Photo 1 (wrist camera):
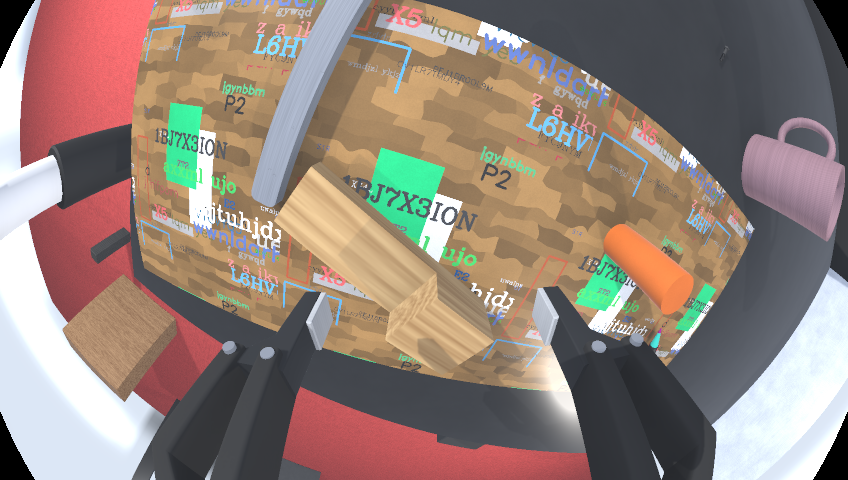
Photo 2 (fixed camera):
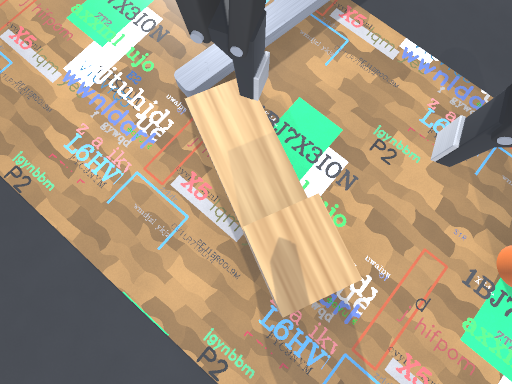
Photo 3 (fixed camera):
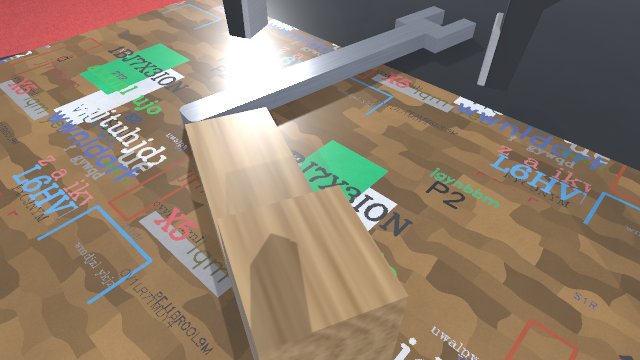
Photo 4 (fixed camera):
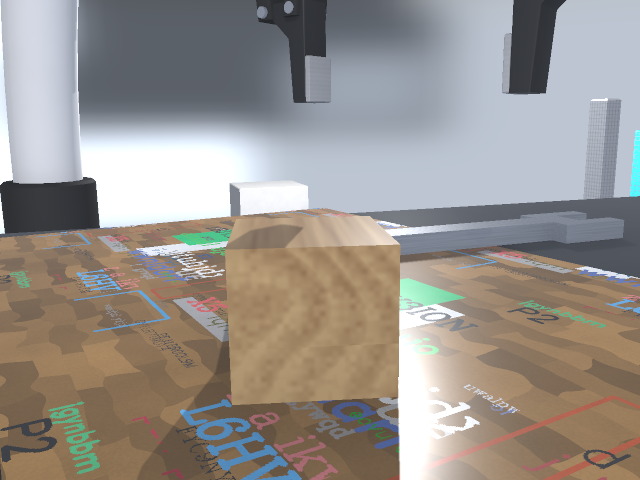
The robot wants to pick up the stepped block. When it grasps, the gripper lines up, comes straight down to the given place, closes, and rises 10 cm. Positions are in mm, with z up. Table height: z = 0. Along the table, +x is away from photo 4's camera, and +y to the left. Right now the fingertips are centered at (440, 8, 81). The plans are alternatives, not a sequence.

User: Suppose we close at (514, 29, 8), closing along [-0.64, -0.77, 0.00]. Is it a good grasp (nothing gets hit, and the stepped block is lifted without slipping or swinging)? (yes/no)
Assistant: no

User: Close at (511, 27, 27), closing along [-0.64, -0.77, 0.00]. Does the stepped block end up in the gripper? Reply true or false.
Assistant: false
